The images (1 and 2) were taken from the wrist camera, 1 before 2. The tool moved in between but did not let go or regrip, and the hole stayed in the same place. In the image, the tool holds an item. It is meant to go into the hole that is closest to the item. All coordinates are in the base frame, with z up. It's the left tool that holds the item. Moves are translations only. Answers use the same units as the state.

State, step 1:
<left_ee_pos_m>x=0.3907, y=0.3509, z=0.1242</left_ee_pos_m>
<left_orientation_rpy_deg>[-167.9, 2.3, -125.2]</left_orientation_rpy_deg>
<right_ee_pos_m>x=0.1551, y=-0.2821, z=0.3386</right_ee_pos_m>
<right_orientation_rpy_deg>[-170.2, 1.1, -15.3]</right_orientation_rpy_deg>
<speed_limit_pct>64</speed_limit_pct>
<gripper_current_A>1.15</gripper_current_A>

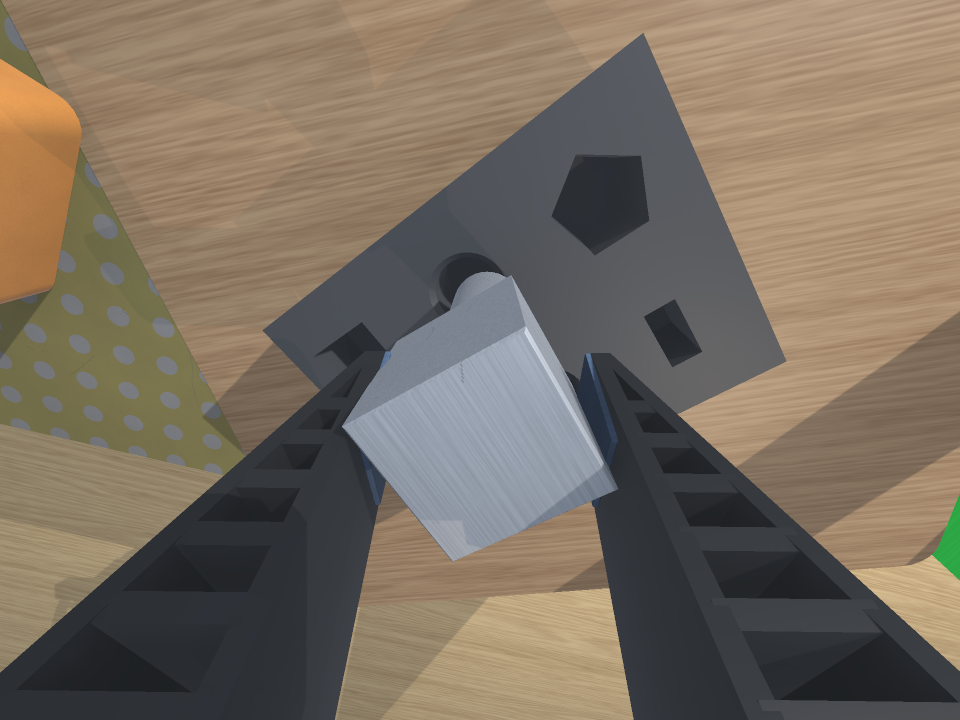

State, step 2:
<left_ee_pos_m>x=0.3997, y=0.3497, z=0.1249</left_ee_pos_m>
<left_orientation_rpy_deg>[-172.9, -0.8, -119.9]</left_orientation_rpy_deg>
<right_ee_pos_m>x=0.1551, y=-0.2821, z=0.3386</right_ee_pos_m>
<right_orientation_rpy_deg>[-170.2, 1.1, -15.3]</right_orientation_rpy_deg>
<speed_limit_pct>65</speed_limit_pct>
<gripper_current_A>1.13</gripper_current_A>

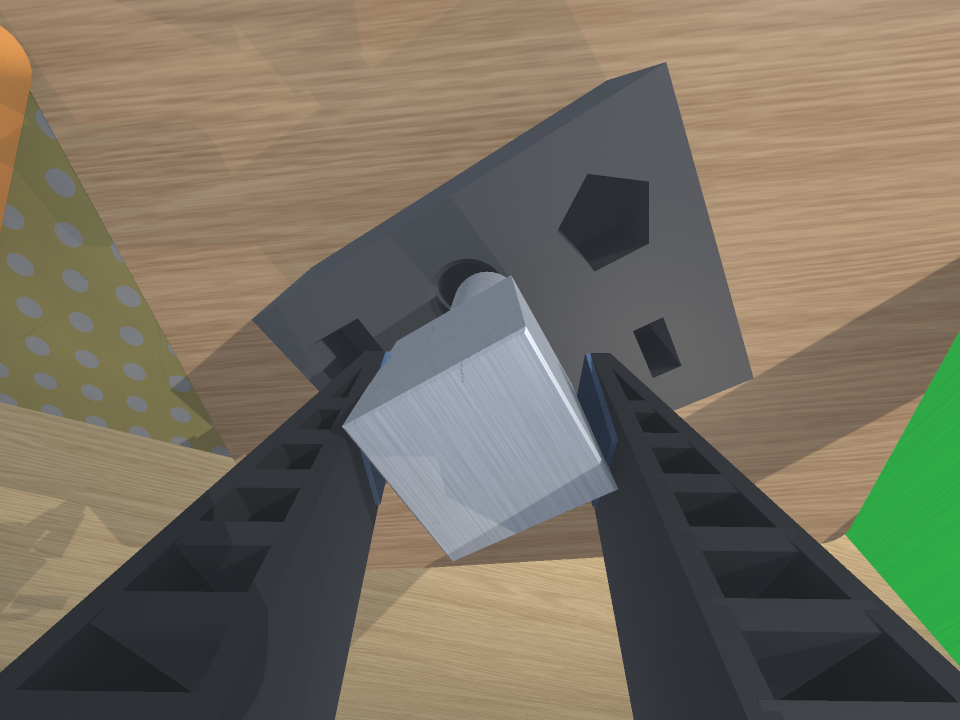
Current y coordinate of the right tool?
-0.2821 m
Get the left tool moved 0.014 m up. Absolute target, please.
x=0.3997, y=0.3497, z=0.1389
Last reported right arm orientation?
[-170.2, 1.1, -15.3]
